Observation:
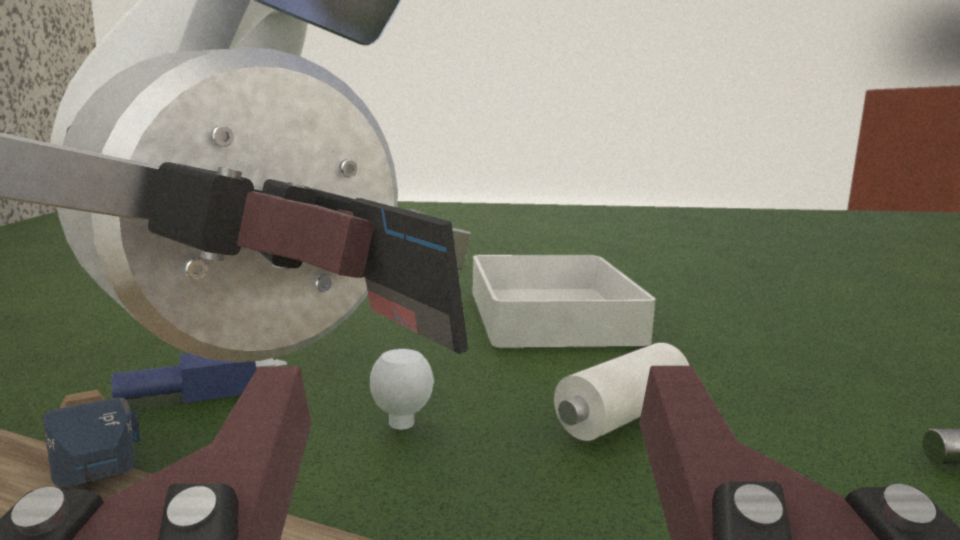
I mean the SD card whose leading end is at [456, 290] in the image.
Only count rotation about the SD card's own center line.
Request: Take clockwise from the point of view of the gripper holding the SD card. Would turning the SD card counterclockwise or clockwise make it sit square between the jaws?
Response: counterclockwise
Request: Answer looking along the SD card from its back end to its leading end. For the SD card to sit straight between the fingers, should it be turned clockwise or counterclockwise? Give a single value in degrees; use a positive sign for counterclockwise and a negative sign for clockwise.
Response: 25.2
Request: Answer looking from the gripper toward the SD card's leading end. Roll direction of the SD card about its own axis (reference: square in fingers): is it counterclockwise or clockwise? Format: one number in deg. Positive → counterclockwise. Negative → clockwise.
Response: -25.2
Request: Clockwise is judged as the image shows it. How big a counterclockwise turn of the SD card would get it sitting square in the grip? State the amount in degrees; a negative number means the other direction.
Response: -25.2
